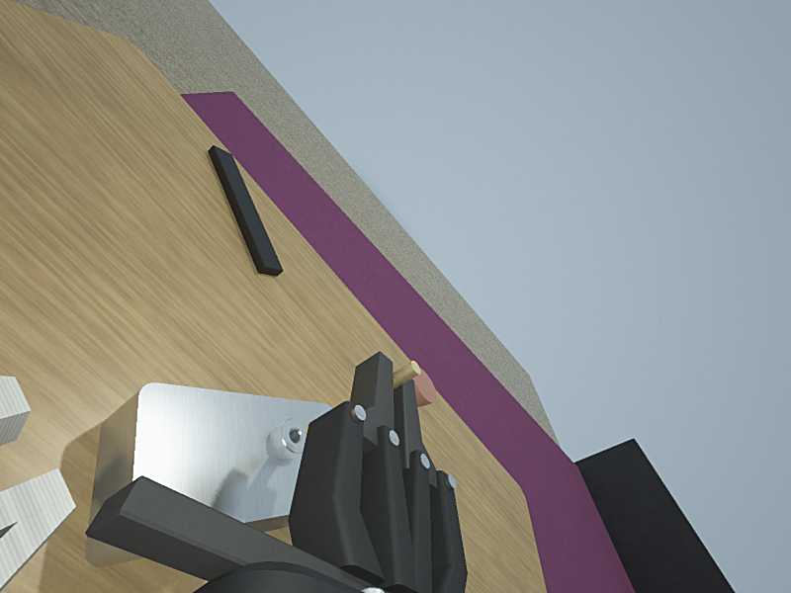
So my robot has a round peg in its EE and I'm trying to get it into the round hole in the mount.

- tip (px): (307, 433)
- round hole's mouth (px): (295, 435)
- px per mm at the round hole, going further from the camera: 1.6
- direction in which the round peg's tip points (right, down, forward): [-0.76, 0.55, 0.35]
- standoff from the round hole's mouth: 0.8 cm
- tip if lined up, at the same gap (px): (308, 427)
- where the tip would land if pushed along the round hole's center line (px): (294, 440)
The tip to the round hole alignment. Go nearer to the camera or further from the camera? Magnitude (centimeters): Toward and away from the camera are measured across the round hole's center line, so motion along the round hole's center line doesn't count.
further, 0.2 cm
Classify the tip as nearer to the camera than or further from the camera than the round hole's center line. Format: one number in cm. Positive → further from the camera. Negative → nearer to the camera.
-0.2
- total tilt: 0 deg
